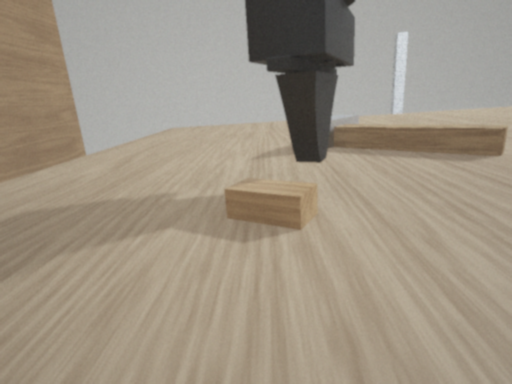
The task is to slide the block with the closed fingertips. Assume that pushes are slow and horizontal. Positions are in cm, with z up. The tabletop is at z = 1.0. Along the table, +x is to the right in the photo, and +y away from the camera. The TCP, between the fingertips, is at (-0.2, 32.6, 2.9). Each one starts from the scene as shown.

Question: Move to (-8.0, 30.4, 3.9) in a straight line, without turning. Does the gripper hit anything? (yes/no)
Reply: no

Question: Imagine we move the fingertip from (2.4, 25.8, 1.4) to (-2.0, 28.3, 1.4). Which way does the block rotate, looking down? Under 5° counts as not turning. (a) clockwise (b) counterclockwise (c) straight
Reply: b

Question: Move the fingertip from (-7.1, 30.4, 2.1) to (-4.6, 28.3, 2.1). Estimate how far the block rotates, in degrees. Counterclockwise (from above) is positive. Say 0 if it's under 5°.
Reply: 6

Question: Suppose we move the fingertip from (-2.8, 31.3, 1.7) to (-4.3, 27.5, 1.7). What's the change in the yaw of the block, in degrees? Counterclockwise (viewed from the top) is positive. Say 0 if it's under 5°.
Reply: 58

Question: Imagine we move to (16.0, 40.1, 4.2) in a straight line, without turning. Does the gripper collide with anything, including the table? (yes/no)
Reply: no

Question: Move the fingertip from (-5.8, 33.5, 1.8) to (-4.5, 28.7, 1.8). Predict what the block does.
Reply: It slides, and turns counterclockwise by about 20° (seen from above).
